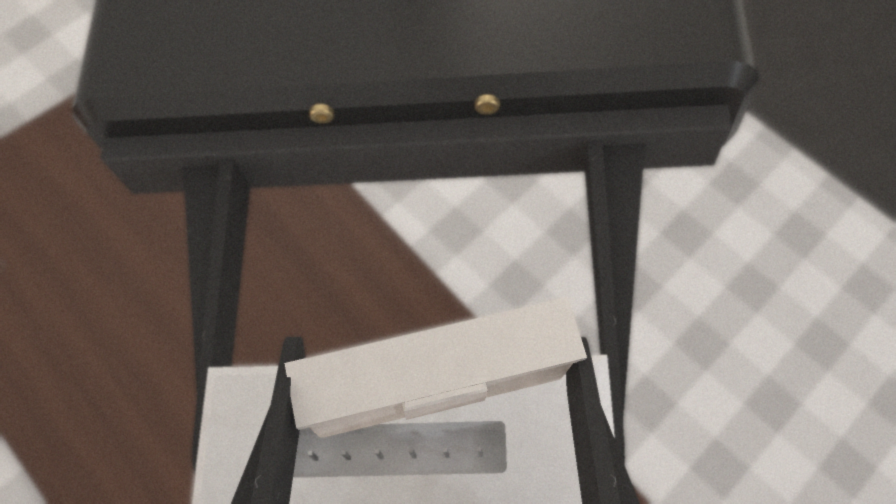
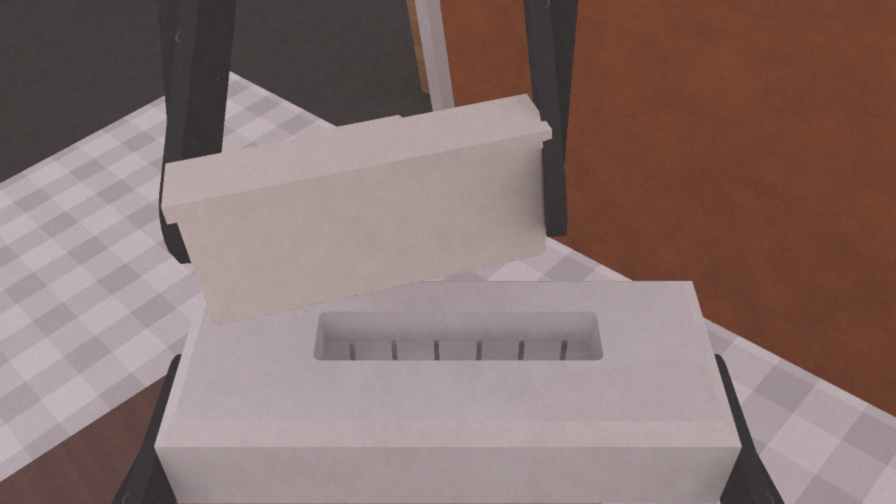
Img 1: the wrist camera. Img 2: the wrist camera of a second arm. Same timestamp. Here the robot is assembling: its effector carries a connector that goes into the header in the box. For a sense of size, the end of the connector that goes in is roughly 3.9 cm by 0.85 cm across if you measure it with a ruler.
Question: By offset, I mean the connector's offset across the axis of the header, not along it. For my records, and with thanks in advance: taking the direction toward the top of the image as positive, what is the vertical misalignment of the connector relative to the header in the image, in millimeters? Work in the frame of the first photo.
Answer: +6 mm
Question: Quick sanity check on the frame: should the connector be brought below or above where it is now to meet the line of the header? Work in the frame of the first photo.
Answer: Below
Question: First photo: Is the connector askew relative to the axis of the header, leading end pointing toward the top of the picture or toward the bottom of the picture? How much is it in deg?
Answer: 6° up
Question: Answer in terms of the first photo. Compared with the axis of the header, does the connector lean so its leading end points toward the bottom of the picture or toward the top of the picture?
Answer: Up
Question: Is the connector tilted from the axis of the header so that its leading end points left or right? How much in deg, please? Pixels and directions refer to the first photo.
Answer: 6° left
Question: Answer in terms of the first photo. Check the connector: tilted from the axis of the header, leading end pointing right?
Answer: No
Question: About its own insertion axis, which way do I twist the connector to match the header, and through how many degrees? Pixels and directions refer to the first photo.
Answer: Clockwise, through 13 degrees.
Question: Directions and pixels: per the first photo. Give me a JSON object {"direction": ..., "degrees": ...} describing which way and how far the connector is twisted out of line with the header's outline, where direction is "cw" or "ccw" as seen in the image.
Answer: {"direction": "ccw", "degrees": 13}
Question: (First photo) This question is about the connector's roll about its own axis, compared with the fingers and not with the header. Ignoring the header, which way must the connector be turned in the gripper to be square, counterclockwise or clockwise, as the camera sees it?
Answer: It must be turned clockwise in the gripper.
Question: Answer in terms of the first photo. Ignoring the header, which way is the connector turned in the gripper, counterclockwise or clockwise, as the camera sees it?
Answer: It's turned counterclockwise in the gripper.
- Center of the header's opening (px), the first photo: (392, 449)
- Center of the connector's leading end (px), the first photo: (436, 382)
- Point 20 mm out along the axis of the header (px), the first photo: (373, 421)
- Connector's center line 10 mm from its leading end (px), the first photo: (436, 369)
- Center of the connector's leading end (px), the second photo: (379, 269)
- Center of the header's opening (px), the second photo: (458, 335)
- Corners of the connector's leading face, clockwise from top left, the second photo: (213, 282), (526, 216), (548, 255), (213, 328)
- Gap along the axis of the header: 19 mm
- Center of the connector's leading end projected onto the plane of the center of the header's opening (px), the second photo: (387, 370)
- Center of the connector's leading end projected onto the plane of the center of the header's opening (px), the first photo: (447, 412)
